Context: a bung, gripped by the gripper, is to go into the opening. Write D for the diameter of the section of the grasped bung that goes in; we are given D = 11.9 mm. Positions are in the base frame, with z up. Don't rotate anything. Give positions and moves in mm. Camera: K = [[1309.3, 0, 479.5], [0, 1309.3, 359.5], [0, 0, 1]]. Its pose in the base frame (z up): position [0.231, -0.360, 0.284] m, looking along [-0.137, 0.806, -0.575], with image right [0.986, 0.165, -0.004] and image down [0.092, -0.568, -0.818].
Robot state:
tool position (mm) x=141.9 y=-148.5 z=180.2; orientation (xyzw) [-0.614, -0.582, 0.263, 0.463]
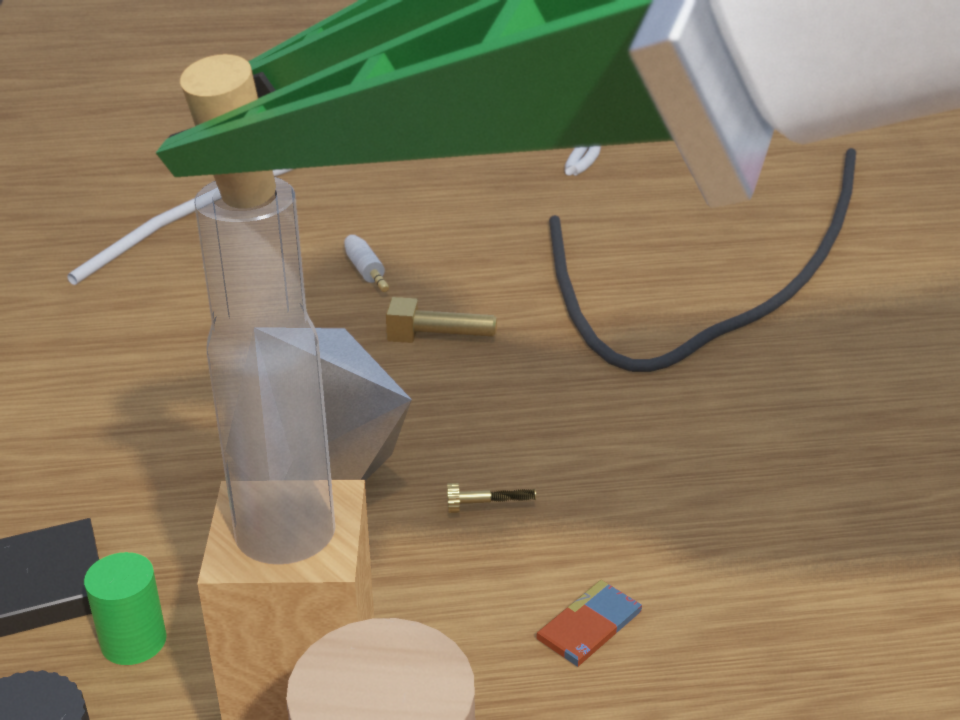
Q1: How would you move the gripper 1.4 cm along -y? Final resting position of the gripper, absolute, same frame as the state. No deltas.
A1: x=141.9 y=-162.5 z=180.2
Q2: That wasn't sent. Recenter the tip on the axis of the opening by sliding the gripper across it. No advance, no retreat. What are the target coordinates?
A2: x=140.9 y=-148.3 z=180.2
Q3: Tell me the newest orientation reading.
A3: [-0.614, -0.582, 0.263, 0.463]
